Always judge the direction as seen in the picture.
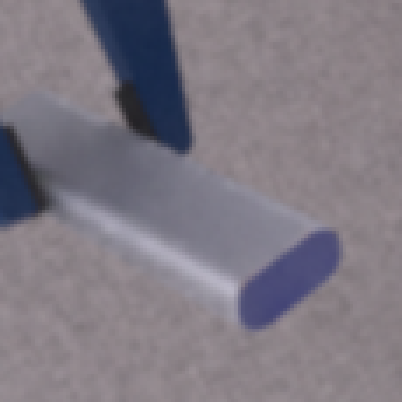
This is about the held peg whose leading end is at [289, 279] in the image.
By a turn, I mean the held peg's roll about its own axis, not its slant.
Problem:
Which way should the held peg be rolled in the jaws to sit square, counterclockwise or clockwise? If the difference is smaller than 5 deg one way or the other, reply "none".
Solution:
Clockwise
